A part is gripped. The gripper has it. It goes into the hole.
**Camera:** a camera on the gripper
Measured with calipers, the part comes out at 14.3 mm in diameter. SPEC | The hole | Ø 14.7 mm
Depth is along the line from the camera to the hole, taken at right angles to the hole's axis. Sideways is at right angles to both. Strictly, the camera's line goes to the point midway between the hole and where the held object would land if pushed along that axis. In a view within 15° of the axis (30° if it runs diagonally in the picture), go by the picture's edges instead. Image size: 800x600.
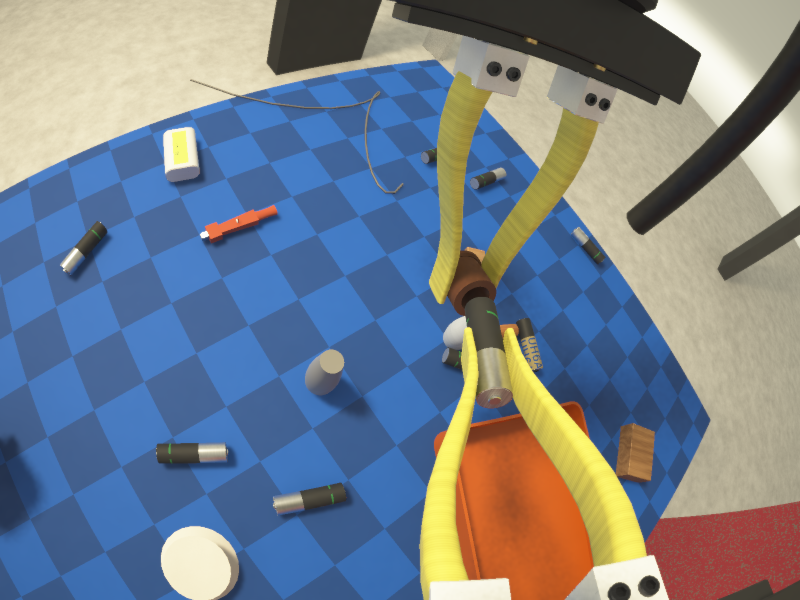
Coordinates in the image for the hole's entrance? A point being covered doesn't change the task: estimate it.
(475, 298)
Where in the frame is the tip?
(480, 308)
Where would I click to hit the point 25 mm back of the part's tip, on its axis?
(487, 349)
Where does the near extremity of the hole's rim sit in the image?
(469, 290)
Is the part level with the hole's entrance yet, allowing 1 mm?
No
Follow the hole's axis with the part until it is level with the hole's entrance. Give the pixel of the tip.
(471, 294)
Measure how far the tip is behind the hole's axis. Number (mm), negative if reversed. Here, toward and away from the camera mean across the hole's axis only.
-4.2
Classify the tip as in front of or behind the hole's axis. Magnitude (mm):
4.2 mm in front
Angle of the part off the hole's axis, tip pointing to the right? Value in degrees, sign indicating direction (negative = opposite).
+15
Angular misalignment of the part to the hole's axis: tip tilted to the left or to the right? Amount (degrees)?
15° right
